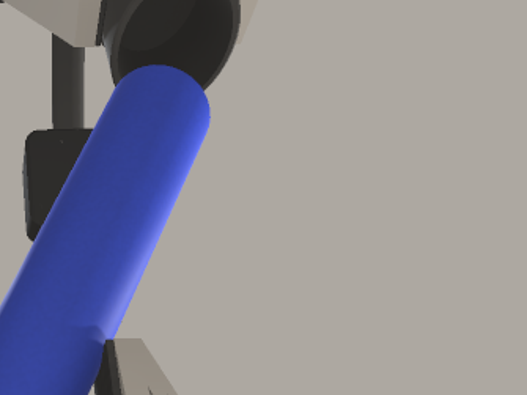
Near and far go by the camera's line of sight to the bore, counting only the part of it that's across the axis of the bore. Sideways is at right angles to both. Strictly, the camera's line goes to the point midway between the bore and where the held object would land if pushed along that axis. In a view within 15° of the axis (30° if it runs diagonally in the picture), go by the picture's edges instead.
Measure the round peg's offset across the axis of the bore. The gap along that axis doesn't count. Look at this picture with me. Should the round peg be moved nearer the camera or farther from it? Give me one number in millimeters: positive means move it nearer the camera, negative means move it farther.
+6.6 mm
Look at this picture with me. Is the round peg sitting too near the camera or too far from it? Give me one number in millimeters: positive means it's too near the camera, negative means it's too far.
-6.6 mm
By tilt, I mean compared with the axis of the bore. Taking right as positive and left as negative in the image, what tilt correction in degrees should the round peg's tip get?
-31°
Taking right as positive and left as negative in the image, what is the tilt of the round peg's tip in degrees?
31°
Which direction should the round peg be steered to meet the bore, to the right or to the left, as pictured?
It should be steered to the right.
